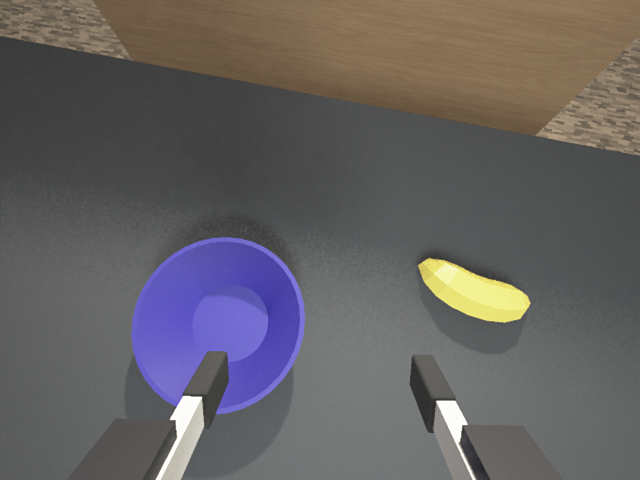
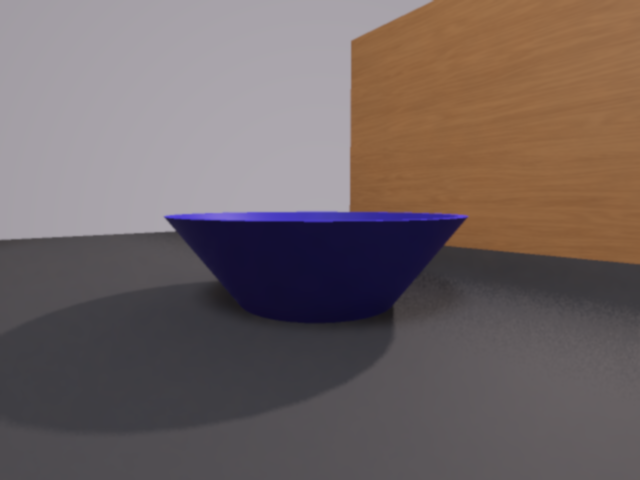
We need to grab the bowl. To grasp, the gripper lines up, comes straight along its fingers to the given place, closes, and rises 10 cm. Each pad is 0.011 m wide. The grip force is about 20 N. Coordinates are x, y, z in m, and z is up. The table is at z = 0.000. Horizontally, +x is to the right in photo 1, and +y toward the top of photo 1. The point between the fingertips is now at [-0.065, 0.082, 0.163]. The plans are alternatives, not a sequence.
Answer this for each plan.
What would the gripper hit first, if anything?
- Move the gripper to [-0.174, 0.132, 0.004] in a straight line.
The bowl
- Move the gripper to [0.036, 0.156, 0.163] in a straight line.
Nothing
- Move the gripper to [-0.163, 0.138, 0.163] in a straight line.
Nothing
